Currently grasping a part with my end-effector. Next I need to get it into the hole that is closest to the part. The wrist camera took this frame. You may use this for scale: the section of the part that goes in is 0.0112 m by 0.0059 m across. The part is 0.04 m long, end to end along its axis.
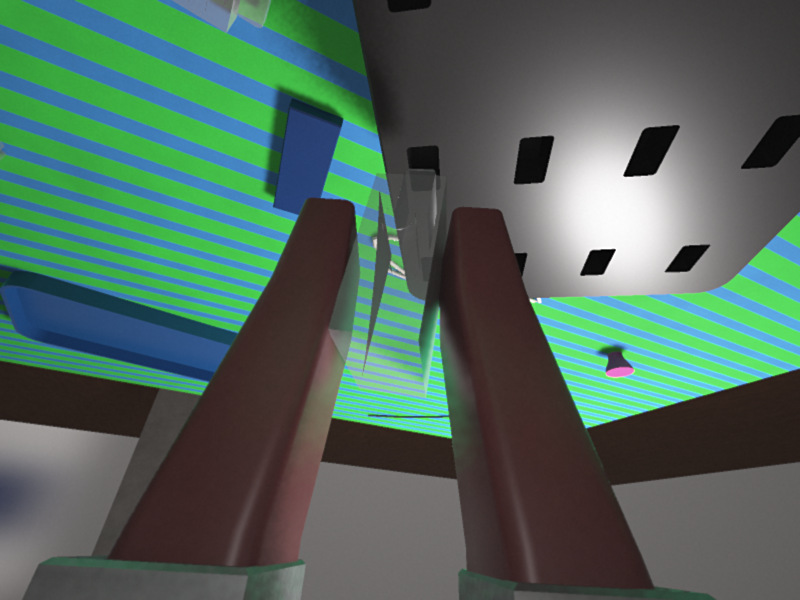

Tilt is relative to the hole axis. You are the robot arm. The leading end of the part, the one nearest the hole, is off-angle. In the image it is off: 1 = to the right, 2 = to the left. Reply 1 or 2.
1
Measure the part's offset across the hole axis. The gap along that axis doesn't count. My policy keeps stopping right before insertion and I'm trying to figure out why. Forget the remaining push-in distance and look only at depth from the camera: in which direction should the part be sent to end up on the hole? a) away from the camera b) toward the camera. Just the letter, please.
a
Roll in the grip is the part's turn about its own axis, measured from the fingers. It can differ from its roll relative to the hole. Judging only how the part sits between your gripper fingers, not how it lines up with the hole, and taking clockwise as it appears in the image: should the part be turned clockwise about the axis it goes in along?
Yes
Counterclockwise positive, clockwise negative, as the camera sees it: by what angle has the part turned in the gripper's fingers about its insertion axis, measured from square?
8°
